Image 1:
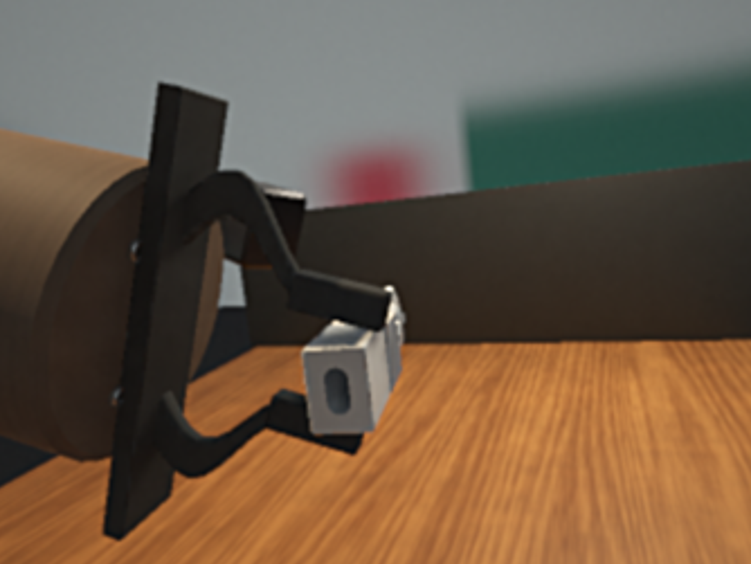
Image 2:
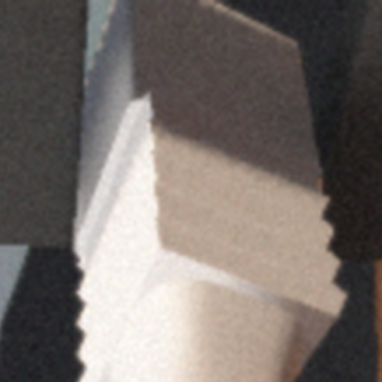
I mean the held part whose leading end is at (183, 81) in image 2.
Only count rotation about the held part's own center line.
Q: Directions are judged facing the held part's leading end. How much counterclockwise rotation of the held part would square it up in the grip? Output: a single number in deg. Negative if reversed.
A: -18

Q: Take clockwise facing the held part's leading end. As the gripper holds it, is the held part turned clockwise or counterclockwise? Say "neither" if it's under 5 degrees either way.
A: Counterclockwise

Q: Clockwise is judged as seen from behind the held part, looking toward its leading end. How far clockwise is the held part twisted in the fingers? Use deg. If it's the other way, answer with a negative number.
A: 18
